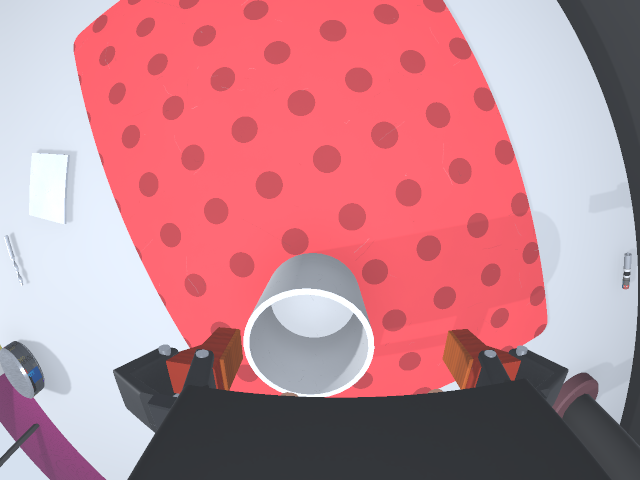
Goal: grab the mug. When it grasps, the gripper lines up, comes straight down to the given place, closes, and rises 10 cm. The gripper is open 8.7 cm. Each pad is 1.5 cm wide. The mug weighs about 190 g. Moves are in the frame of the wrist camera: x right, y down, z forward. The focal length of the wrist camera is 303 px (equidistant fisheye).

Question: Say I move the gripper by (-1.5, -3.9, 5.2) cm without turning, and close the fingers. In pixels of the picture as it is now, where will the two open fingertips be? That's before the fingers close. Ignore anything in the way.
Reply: (237, 248) and (388, 251)

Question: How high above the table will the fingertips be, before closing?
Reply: 6.1 cm

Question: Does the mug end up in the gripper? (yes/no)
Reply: no
